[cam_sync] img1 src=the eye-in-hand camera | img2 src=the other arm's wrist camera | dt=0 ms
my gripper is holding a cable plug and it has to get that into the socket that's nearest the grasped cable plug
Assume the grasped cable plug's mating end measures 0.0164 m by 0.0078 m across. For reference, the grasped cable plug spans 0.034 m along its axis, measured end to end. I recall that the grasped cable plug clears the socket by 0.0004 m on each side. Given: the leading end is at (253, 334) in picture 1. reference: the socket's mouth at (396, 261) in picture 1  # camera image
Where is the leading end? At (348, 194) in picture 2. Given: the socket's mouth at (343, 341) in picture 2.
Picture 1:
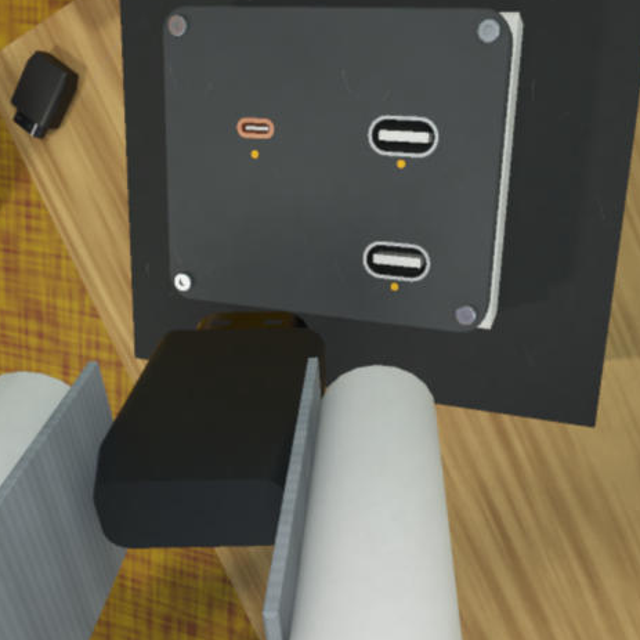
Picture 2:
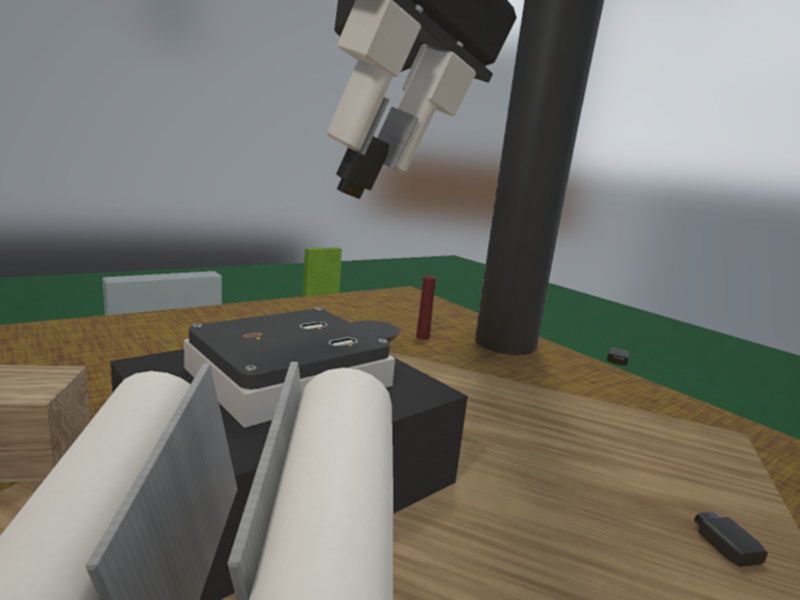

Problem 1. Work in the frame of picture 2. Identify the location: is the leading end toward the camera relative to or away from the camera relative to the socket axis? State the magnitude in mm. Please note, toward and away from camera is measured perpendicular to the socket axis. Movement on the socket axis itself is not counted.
away, 3.9 mm
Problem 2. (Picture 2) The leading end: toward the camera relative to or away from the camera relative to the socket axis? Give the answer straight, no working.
away
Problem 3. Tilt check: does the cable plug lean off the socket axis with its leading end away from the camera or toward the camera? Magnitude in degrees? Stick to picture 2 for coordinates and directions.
away, 2.2°
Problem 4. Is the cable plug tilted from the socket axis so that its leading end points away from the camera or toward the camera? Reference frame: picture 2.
away
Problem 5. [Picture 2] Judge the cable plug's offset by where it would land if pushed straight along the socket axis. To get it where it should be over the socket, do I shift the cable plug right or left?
right
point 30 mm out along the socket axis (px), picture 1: (364, 284)
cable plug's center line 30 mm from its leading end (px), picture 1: (203, 483)
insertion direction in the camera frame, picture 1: [0.25, -0.21, 0.94]
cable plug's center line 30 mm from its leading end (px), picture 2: (371, 144)
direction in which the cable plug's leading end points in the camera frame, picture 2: [-0.44, 0.86, 0.25]
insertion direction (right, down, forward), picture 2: [-0.09, 0.96, 0.27]
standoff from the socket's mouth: 86.6 mm
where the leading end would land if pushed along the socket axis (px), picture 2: (339, 339)
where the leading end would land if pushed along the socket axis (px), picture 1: (397, 244)
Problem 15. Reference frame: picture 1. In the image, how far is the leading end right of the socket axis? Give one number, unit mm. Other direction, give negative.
0.5
